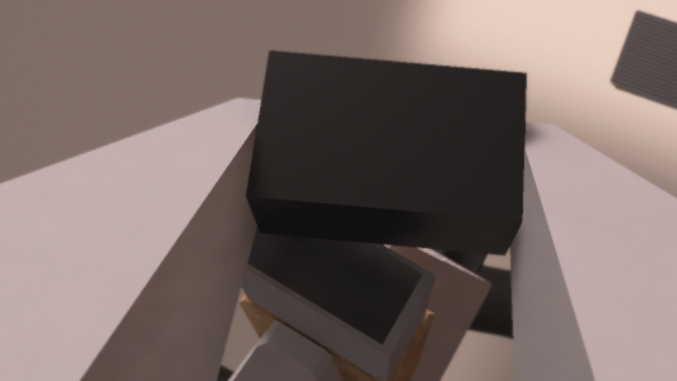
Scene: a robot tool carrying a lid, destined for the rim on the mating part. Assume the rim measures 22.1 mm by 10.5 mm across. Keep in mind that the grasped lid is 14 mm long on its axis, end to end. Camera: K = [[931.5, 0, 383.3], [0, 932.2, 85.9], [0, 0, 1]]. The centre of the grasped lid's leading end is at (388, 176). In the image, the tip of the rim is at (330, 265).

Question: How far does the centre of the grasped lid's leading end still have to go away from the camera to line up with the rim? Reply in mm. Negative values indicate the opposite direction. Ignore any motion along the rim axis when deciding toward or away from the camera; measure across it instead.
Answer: -11
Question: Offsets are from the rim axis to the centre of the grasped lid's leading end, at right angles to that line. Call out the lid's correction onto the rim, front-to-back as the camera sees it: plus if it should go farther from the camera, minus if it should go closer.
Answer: -11 mm
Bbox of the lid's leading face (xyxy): [260, 101, 509, 256]
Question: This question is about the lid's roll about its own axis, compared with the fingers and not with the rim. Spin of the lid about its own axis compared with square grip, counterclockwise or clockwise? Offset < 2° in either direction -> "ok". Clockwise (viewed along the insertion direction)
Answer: ok
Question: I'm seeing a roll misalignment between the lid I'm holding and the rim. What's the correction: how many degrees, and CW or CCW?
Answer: 25.3° CW
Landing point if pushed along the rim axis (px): (388, 176)
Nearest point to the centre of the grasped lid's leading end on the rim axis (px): (329, 265)
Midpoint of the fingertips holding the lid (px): (392, 141)
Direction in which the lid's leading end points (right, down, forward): [-0.01, 0.42, 0.91]
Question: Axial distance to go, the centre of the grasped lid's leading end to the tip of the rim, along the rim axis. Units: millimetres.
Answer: Unclear when looking along the axis: probably 0 to 10 mm. A side view would help.
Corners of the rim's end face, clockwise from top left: (274, 181), (435, 275), (389, 356), (224, 256)
